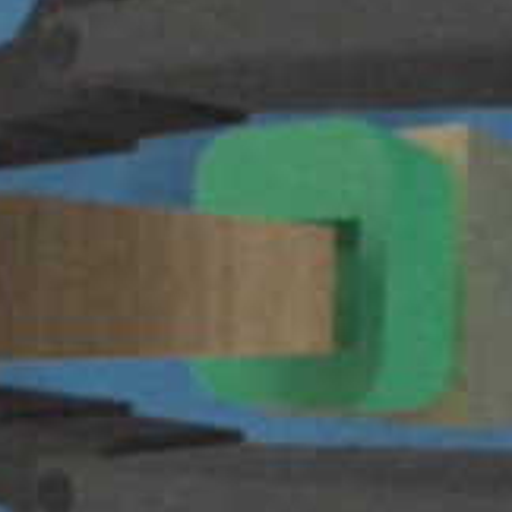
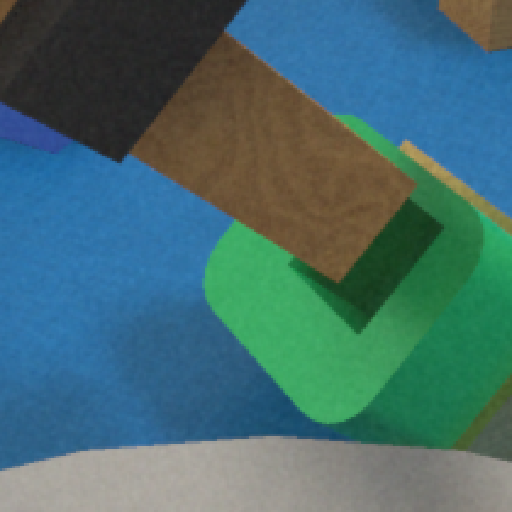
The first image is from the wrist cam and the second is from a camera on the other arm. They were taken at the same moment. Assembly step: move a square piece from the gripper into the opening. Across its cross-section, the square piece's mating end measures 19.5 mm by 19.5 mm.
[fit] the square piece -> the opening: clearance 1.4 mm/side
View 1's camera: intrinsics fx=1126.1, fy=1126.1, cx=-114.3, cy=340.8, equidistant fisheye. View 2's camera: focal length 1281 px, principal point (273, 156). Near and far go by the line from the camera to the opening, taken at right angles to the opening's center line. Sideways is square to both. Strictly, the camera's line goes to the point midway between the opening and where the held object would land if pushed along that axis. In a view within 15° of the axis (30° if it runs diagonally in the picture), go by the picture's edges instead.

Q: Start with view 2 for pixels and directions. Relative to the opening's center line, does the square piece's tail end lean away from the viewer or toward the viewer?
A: toward
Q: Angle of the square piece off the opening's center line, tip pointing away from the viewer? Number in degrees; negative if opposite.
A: 3
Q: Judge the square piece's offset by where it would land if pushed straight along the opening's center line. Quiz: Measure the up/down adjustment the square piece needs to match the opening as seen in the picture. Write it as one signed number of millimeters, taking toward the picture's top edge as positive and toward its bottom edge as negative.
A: -4.1 mm
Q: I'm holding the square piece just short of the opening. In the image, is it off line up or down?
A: up
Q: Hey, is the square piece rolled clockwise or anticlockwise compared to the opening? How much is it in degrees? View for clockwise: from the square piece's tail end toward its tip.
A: clockwise, 1 deg
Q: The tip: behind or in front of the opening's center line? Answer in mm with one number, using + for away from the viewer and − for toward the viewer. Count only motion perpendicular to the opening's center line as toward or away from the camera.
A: -2.1
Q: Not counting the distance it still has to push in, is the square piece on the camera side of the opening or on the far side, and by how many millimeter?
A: On the camera side, 2.1 mm.
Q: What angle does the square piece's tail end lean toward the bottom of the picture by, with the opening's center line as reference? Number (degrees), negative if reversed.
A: 0
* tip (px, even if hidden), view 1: (287, 289)
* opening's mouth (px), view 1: (305, 283)
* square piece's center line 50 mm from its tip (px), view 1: (65, 280)
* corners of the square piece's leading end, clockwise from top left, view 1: (246, 237), (331, 235), (329, 344), (244, 340)
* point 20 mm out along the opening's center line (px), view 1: (234, 274)
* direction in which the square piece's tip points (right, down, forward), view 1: [0.83, -0.01, 0.56]
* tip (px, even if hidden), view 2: (346, 204)
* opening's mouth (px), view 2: (362, 246)
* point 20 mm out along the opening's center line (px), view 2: (291, 198)
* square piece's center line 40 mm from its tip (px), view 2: (188, 93)
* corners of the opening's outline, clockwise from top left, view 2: (366, 163), (445, 227), (358, 335), (287, 264)
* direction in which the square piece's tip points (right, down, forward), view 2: [0.58, 0.40, 0.71]
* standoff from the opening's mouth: 11.3 mm
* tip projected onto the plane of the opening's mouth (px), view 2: (384, 231)
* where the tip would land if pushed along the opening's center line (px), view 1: (324, 293)
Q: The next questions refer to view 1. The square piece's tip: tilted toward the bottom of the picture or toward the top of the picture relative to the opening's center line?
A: up
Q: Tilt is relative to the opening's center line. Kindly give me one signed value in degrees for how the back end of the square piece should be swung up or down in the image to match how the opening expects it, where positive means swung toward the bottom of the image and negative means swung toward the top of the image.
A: -3°
